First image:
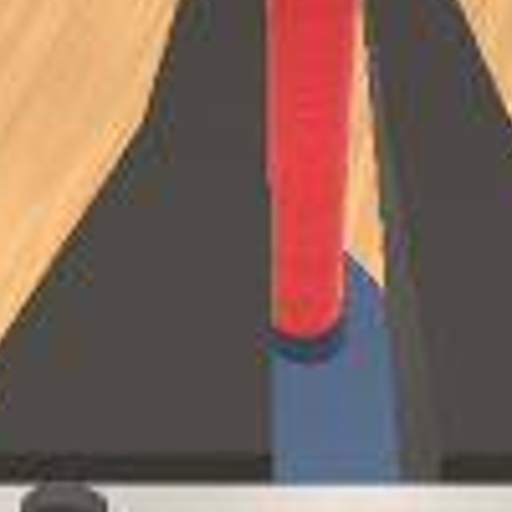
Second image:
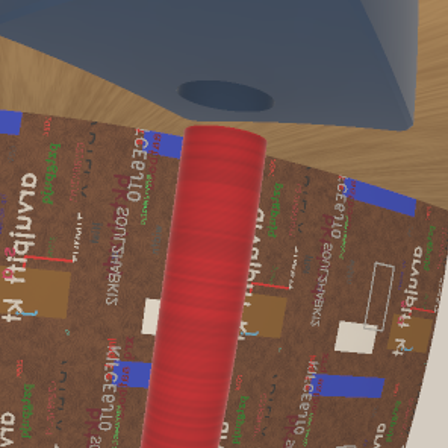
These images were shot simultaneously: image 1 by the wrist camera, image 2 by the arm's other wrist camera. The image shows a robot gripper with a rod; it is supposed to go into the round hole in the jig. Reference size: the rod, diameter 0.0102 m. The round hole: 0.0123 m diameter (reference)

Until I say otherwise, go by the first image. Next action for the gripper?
It's lined up and straight, so push it straight in.
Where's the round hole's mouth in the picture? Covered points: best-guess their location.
(306, 324)
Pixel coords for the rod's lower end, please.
(302, 301)
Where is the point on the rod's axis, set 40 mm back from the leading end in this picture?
(309, 79)
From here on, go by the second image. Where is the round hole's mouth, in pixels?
(225, 97)
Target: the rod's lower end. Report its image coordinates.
(225, 136)
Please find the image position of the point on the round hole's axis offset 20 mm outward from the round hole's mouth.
(204, 253)
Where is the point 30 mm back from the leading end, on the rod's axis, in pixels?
(190, 375)
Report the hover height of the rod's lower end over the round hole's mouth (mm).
5.2 mm
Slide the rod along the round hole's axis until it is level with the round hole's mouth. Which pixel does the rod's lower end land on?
(230, 97)
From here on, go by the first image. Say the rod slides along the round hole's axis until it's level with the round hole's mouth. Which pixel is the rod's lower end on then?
(301, 326)
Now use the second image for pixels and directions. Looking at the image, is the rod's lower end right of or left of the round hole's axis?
Right
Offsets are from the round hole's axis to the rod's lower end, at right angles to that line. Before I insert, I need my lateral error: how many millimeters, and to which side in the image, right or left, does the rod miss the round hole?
0.6 mm, right
